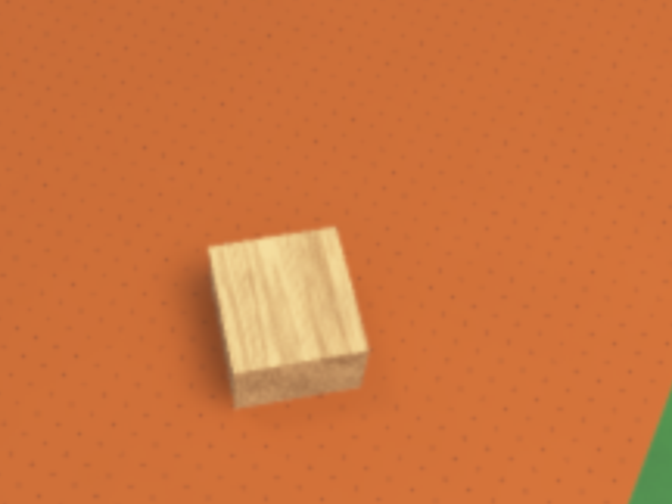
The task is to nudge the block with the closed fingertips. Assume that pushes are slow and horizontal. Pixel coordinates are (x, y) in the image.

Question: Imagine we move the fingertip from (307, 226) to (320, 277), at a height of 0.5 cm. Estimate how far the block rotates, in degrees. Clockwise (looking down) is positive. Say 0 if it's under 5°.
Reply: 20
